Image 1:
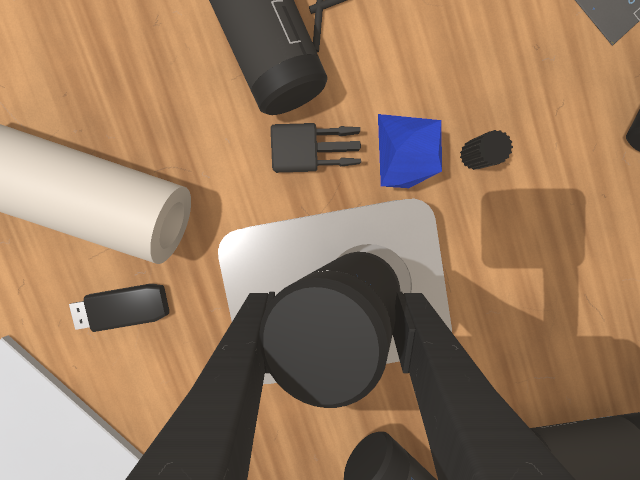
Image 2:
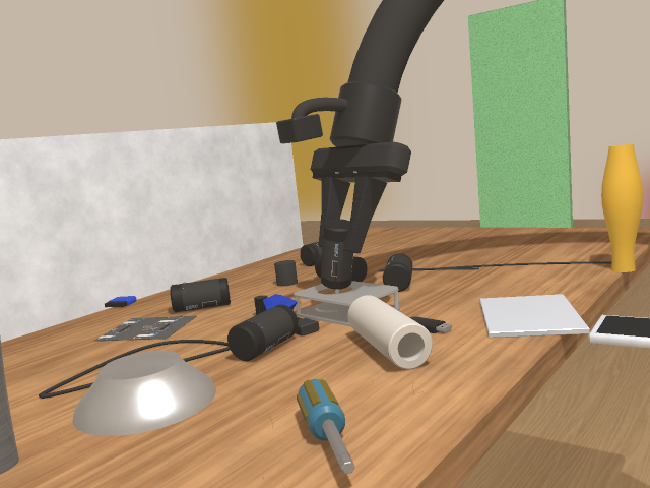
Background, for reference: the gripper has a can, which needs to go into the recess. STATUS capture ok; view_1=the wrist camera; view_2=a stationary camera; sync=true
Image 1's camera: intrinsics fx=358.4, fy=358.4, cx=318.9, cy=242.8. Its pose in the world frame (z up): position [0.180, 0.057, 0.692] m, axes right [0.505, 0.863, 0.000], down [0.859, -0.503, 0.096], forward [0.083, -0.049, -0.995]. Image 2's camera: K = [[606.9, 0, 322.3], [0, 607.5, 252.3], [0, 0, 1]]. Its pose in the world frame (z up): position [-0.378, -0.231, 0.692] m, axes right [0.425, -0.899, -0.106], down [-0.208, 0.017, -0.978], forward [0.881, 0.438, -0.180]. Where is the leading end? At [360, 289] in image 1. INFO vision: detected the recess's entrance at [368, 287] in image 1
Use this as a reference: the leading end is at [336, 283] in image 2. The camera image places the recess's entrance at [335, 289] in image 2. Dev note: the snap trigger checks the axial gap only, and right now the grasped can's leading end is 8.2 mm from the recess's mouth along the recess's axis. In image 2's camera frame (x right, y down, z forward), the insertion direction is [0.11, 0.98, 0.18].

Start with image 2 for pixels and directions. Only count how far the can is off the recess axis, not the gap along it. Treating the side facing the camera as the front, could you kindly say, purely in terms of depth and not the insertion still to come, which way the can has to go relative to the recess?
Toward the back
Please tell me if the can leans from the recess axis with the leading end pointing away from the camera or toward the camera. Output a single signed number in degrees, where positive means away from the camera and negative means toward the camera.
+13
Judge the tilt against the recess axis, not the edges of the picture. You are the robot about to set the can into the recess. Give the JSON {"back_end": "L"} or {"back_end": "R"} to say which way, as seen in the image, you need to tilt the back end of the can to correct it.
{"back_end": "L"}
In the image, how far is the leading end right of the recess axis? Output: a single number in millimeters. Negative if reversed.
+2.0
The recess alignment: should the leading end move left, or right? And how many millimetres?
2.0 mm left
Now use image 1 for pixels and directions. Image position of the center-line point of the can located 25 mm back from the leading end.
[350, 303]
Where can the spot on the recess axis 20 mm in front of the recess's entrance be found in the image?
[375, 297]
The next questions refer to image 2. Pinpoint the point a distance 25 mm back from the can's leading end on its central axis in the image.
[337, 262]
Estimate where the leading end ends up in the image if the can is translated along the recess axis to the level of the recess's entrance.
[336, 290]
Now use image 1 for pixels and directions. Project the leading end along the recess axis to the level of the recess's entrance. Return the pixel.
[358, 285]
